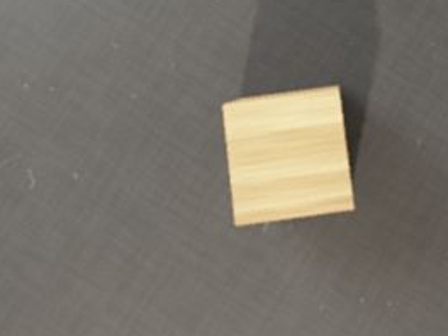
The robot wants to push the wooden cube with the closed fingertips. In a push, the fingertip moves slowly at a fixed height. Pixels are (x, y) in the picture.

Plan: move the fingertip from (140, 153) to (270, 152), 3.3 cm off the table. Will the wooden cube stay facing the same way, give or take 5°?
Yes.

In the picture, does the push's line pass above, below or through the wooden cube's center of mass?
Through it

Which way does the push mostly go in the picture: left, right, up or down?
right
